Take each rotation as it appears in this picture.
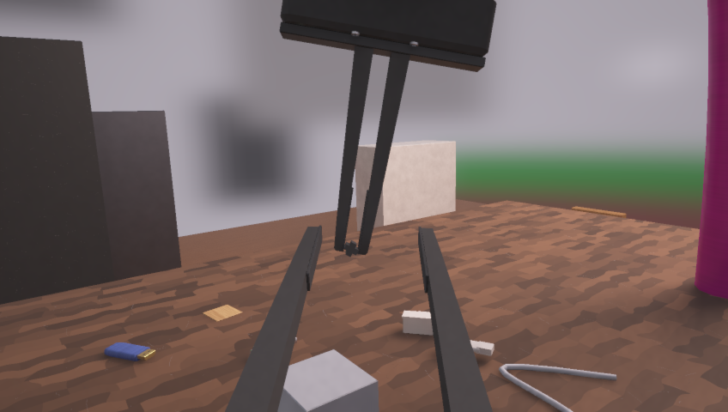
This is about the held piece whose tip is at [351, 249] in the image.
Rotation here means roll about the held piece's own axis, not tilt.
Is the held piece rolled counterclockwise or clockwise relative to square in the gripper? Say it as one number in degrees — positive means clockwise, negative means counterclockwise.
18
